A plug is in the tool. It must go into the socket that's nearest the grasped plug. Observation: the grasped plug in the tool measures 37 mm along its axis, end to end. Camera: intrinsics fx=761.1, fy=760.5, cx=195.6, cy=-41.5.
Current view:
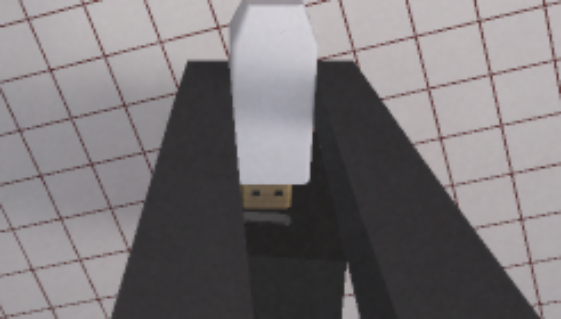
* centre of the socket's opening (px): (264,218)
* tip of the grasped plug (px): (265,204)
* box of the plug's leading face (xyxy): [240, 199, 291, 209]
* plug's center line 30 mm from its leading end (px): (272,41)
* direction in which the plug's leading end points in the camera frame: [0.00, 0.93, 0.37]
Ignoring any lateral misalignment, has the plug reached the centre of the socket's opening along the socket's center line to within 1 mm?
no
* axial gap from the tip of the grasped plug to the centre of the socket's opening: 4.7 mm
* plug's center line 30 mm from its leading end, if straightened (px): (272,41)
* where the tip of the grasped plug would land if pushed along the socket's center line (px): (264,227)
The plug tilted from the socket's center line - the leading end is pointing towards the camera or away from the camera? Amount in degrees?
0°
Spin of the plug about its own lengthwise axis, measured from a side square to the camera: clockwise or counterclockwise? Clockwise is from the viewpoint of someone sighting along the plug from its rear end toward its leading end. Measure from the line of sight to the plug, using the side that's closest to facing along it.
counterclockwise
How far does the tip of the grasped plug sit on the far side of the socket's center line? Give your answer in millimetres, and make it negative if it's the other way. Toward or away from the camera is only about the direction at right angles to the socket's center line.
-2.0
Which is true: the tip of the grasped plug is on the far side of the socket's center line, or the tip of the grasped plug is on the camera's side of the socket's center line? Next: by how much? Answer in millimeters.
camera's side, 2.0 mm
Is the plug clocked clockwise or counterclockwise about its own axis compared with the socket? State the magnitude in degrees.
counterclockwise, 5°
